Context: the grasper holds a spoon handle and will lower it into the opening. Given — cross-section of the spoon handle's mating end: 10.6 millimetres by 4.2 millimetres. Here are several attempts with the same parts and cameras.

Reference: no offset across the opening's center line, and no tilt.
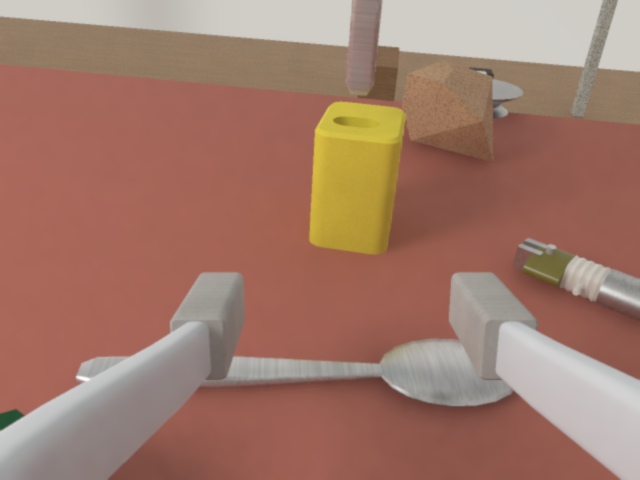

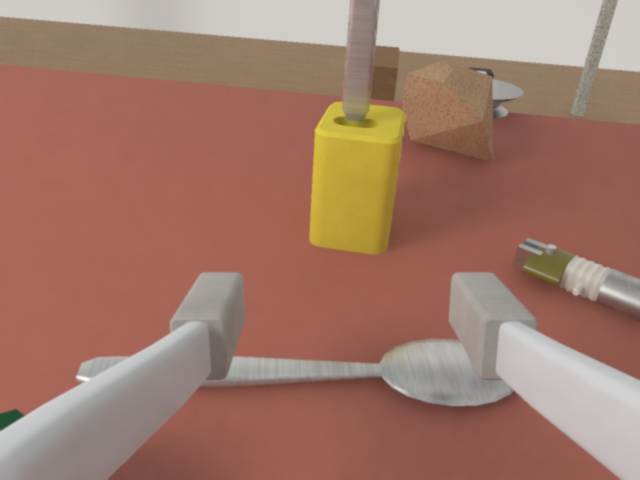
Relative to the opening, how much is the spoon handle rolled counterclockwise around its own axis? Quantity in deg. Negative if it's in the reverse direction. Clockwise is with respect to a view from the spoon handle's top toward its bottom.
0
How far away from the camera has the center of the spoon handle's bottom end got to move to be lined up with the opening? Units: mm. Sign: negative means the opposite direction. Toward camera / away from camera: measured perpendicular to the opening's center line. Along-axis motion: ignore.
-2.1
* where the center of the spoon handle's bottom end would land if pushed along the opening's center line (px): (354, 120)

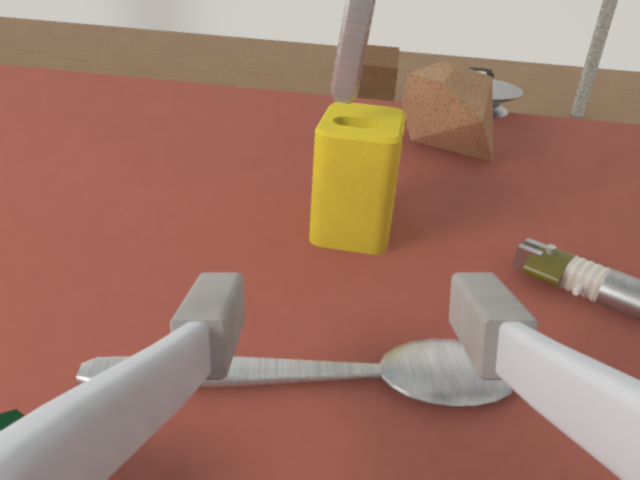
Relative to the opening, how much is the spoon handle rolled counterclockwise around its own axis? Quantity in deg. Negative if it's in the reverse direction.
-1
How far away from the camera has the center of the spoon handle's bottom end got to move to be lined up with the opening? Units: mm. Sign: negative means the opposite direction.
-1.1
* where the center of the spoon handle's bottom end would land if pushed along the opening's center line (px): (340, 120)

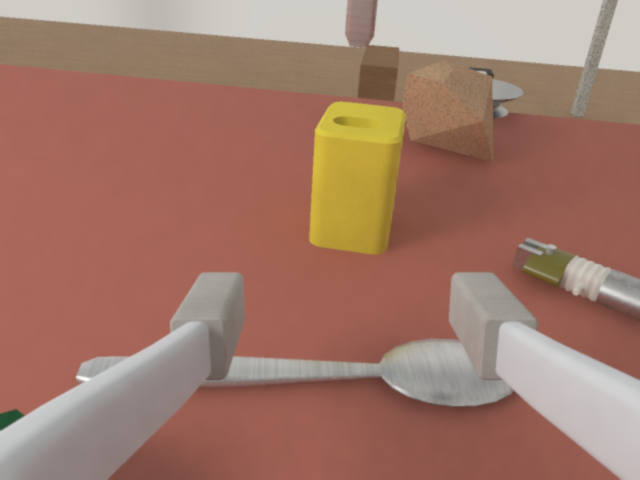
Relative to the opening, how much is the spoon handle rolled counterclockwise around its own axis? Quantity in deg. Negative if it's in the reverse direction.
0
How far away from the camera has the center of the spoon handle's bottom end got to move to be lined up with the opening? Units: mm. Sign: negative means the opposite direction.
0.0
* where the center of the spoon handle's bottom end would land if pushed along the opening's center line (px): (351, 121)

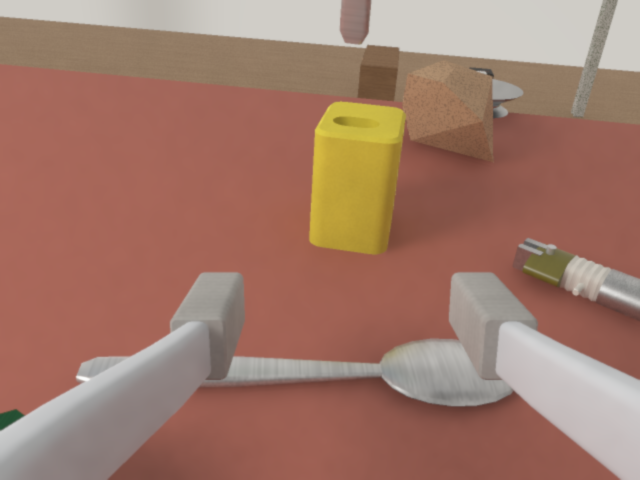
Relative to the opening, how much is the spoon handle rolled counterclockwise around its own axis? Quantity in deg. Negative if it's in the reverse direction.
-5
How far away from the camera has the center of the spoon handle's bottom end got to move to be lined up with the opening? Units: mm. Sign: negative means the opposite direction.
-0.9
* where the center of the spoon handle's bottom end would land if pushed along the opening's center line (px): (346, 120)

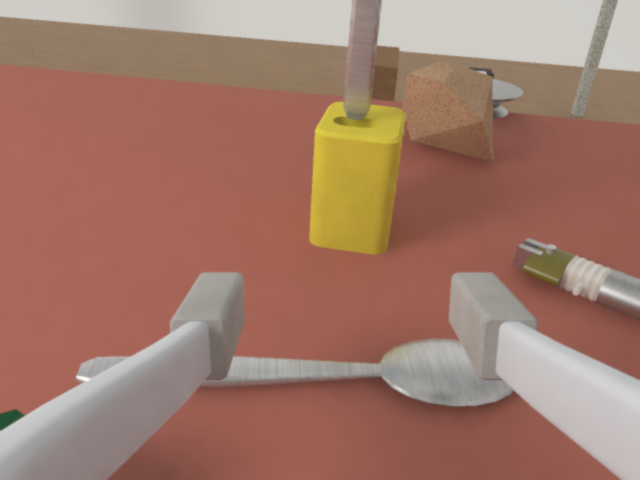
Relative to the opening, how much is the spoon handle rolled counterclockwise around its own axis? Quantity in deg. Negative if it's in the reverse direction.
0
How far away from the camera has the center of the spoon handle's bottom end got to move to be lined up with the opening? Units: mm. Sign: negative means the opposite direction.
-3.6
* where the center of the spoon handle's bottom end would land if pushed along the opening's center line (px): (355, 119)

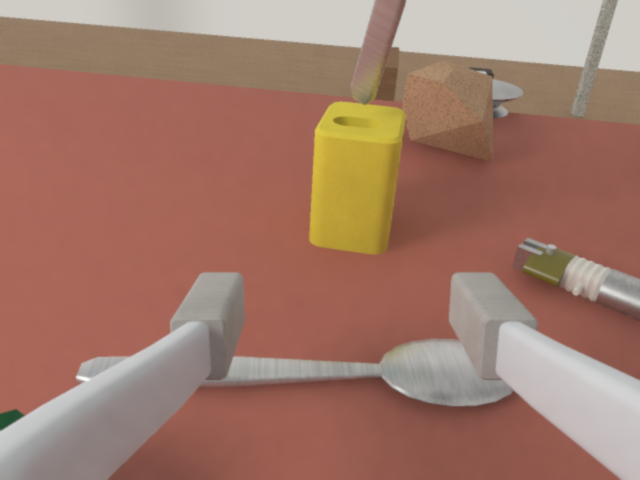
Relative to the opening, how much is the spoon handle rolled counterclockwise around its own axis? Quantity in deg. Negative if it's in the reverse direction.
-22
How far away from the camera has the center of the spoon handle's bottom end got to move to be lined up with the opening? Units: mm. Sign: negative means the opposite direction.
-5.4
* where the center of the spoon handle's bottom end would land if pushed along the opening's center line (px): (358, 117)
